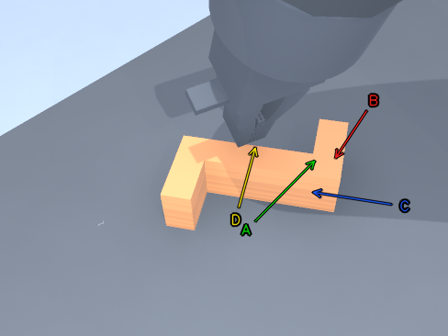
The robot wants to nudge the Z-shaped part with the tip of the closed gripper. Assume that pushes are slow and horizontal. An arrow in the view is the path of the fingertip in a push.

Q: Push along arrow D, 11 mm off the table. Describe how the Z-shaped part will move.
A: It slides, and turns clockwise by about 35° (seen from above).
